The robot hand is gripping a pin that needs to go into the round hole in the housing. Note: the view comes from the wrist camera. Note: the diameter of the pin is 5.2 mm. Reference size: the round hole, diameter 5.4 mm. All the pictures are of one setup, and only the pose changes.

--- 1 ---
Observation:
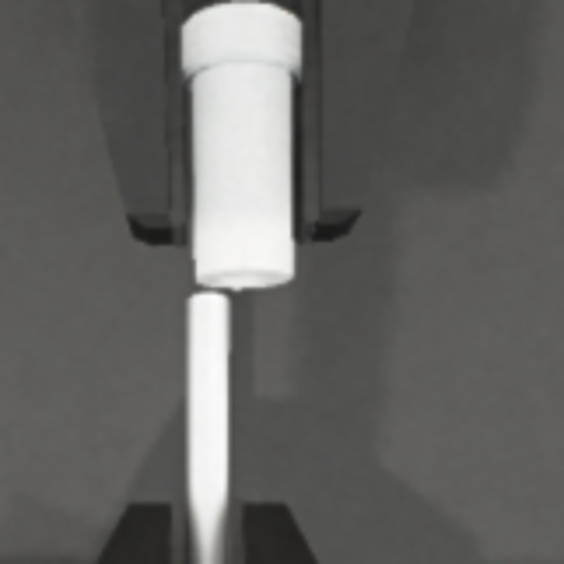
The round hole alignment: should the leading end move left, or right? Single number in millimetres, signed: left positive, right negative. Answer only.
-4.5
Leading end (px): (208, 298)
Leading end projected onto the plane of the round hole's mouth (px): (208, 279)

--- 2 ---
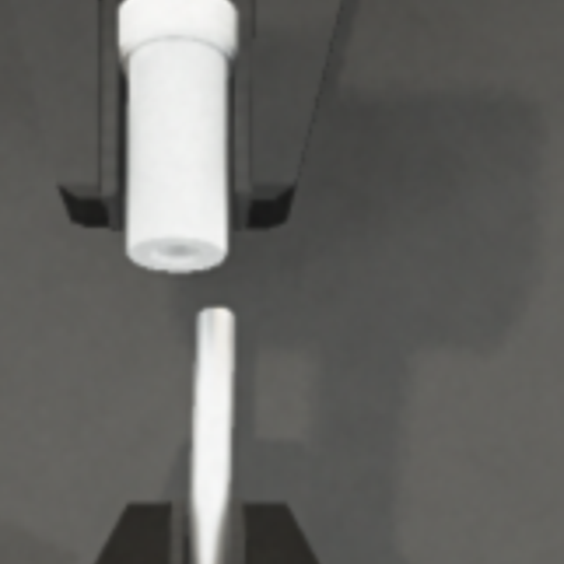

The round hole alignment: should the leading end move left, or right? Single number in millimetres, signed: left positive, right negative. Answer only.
5.2

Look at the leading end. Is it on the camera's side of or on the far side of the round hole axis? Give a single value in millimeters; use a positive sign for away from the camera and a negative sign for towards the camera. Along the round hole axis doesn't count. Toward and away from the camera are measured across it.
9.1
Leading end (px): (216, 316)
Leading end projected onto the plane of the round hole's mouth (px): (216, 279)
